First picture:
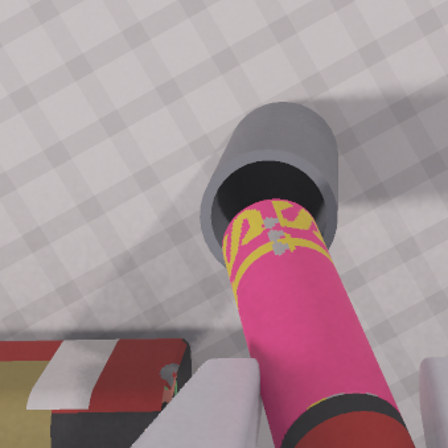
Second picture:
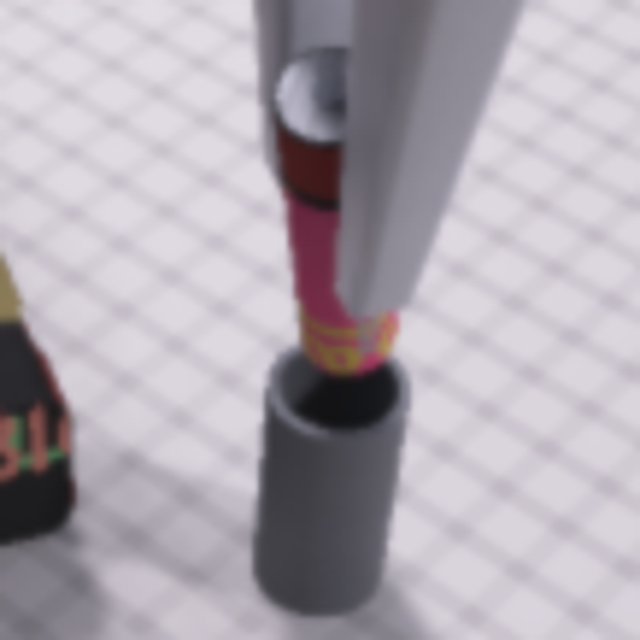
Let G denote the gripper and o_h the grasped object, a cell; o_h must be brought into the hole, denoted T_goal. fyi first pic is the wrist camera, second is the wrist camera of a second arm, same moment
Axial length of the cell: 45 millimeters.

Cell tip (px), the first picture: (270,240)
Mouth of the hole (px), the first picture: (268,216)
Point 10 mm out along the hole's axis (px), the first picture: (262,243)
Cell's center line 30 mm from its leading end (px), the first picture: (334,422)
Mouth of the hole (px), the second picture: (338,386)
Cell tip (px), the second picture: (348,331)
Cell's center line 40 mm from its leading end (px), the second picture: (333,120)
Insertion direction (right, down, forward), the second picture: [-0.01, 0.63, 0.77]
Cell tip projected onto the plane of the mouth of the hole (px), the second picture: (341,391)
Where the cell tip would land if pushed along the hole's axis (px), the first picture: (275,216)
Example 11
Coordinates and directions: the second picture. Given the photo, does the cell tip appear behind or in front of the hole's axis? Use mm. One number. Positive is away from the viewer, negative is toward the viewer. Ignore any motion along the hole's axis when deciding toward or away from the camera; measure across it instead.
-0.7
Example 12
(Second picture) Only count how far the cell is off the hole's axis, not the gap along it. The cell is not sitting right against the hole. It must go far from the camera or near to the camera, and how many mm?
Far from the camera, by 0.7 mm.
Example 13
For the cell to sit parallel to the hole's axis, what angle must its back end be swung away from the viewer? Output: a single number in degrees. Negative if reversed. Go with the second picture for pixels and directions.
18
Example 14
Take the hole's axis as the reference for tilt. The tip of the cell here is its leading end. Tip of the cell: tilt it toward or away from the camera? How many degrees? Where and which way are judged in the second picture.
Toward, 18°
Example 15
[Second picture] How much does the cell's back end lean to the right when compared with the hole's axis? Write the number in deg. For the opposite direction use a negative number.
-5
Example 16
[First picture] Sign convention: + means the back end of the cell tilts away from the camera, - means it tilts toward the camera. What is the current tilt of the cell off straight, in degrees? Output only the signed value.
+10
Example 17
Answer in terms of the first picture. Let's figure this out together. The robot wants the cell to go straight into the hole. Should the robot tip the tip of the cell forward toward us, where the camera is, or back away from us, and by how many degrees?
Back away from us, 10 degrees.
